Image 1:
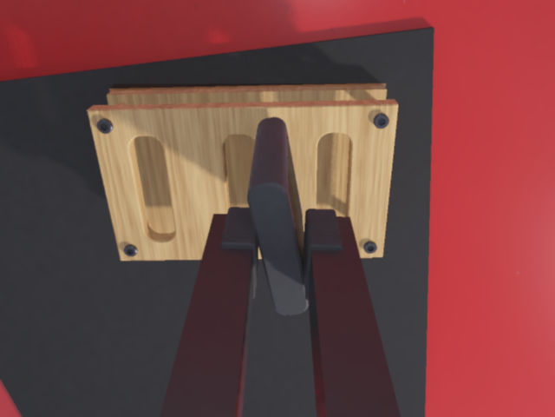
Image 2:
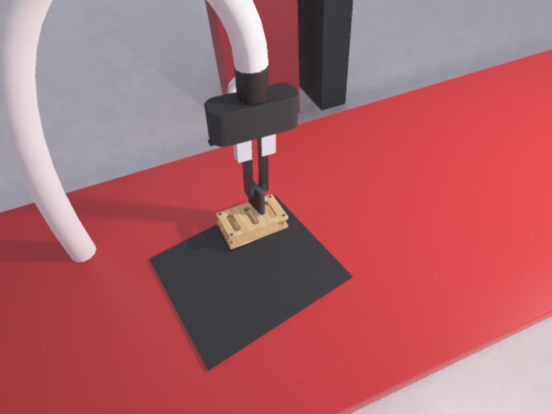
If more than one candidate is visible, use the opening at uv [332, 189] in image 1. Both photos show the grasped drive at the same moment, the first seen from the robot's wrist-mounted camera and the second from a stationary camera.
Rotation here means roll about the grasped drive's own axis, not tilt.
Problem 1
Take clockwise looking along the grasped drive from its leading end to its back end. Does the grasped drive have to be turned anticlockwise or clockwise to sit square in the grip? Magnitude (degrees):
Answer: Anticlockwise, 12°

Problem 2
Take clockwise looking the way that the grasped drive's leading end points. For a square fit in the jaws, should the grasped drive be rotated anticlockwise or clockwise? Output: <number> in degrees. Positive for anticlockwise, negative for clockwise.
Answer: -12

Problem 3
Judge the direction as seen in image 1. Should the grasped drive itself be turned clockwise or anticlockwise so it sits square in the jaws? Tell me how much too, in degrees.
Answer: Clockwise, 12°

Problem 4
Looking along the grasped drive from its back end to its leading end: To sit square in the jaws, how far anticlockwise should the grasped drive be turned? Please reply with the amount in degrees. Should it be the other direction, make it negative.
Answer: -12
